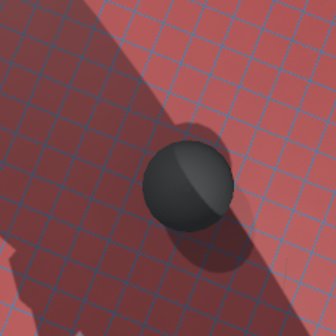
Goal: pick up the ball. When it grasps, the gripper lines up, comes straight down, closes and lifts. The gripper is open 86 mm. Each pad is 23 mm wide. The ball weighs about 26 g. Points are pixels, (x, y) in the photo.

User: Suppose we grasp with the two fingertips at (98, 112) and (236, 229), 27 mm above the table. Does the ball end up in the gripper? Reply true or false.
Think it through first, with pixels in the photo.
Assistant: Way in: clear.
The fingers overlap it by 17 mm from their tips.
Width at the pads: 41 mm
Once gripped, the pads press on it about 10° from head-on.
Weight: about 26 g
Center of mass: (188, 186), 1 mm horizontally from the middle of where it's gripped
The pads can hold that.
Answer: true
